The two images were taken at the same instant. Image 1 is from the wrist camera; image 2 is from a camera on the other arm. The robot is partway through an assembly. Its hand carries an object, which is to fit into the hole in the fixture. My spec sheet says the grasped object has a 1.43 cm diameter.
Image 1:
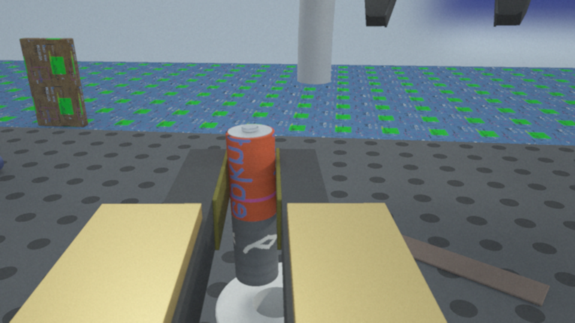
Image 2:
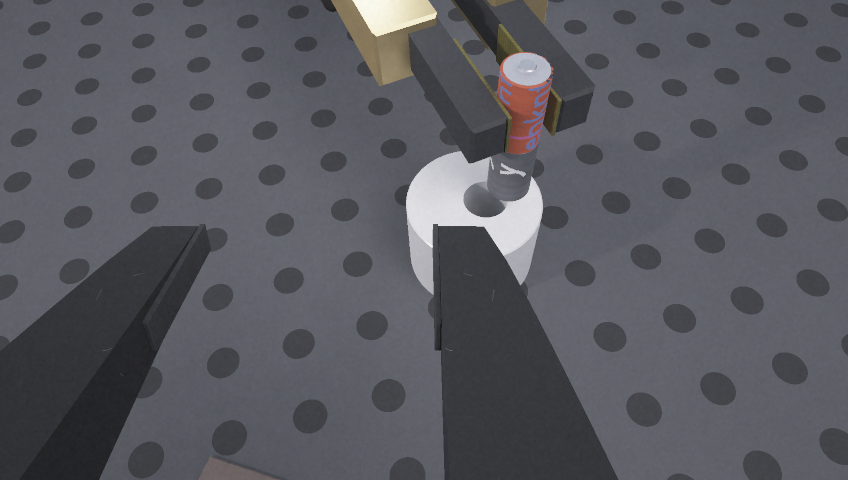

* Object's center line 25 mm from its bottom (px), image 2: x=516, y=133
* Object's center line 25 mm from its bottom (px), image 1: x=253, y=207
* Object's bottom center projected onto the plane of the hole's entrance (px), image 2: x=505, y=200
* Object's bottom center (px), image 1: x=257, y=274
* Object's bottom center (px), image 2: x=507, y=185

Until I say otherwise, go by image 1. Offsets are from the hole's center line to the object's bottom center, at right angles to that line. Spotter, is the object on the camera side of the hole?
No
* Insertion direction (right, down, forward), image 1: [0.01, 0.93, 0.37]
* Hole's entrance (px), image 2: x=485, y=199
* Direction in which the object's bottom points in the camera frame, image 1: [0.02, 0.93, 0.37]
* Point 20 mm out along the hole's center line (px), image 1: x=275, y=250
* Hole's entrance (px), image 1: x=276, y=301
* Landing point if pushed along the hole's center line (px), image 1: x=257, y=295

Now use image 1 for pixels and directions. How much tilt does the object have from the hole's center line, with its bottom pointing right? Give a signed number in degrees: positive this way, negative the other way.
1

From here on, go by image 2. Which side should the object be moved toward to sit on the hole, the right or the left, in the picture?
left

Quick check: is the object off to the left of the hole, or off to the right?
It's off to the right.
